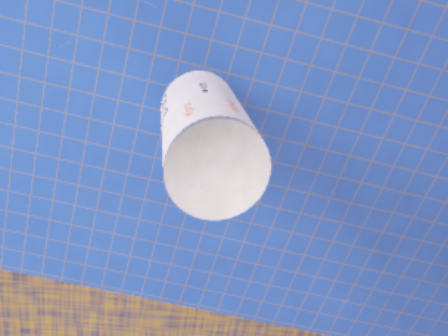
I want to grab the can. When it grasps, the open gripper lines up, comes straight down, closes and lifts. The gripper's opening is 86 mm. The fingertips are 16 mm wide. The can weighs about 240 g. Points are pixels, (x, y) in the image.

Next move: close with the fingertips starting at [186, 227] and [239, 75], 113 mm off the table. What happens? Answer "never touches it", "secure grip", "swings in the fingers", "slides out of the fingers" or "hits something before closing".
secure grip
